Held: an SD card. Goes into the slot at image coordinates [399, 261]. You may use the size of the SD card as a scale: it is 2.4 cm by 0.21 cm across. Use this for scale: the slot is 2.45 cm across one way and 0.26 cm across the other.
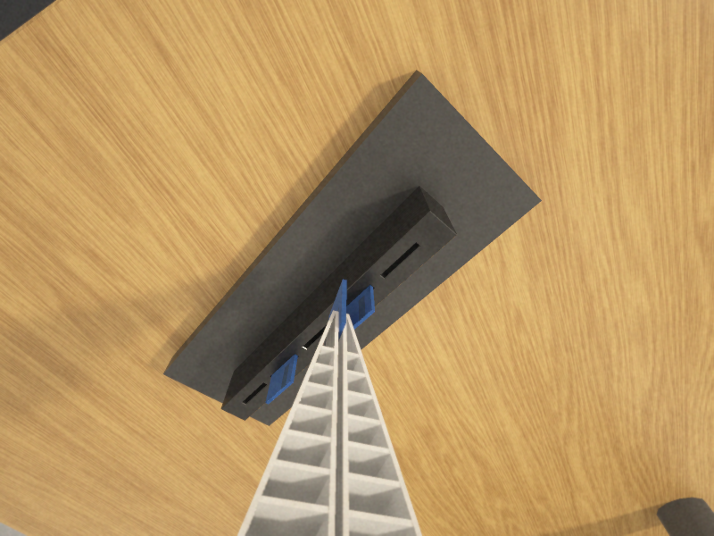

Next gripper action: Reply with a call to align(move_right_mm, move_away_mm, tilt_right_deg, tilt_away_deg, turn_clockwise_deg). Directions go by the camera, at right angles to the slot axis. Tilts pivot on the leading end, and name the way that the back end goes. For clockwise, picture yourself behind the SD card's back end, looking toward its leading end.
align(31.9, -14.6, 0, 0, 23)
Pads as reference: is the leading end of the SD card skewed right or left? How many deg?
0°
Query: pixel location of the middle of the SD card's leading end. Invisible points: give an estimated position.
(337, 298)
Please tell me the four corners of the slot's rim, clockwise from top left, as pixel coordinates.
(380, 275), (416, 243), (419, 246), (384, 278)
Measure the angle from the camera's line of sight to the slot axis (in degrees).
32°
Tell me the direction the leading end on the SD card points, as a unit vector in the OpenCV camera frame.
[0.00, -0.53, 0.85]
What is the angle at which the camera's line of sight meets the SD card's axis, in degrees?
37°
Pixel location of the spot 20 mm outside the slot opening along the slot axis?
(404, 284)
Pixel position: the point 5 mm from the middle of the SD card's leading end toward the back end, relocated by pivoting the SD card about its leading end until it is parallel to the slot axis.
(337, 304)
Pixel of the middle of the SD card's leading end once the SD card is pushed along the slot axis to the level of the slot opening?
(338, 289)
